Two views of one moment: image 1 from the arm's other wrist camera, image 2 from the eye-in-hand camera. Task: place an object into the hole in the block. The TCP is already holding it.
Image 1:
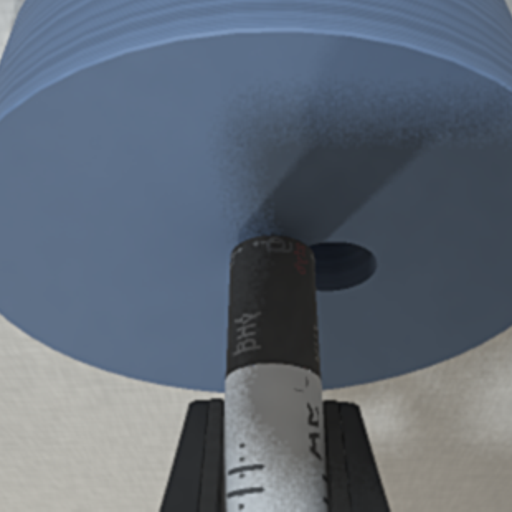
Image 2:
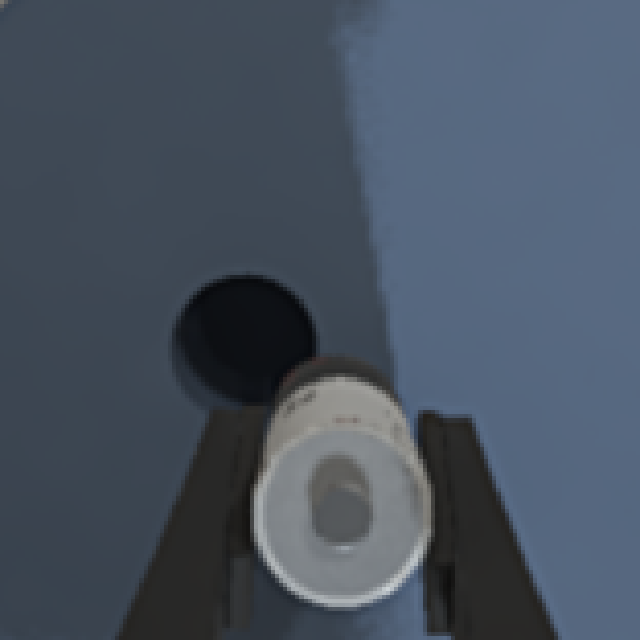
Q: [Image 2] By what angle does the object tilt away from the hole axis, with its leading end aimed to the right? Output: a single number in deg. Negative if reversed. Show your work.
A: Leading end at (337, 420)
50 mm back along its center line: (342, 513)
If it were straight, that would be at (324, 530)
The difference has a component of 17.9 px to the right
At about 12.55 px/mm, that's 17.9 / 12.55 = 1.4 mm
Its back end leans asin(1.4 / 50) = 2° that way, so its leading end points to the left
=> -2

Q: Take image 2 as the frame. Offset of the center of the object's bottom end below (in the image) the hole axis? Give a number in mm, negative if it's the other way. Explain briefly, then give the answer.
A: Leading end at (337, 420), hole at (244, 348)
Gap along the axis ≈ 1.9 mm
Pushed straight in, it lands at (337, 417)
Its miss has a component of 68.3 px toward the bottom of the picture
Scale that way ≈ 9.23 px/mm
Offset = 68.3 / 9.23 = 7.4 mm
=> 7.4
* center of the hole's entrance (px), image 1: (331, 267)
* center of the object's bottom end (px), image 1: (272, 256)
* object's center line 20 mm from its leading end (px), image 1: (273, 372)
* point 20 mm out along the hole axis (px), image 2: (229, 375)
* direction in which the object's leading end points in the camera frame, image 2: [-0.02, 0.13, 0.99]
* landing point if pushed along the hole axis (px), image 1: (271, 246)

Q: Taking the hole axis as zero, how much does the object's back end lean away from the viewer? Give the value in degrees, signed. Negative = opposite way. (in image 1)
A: 1

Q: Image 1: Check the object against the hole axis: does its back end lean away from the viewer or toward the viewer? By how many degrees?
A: 1 deg away
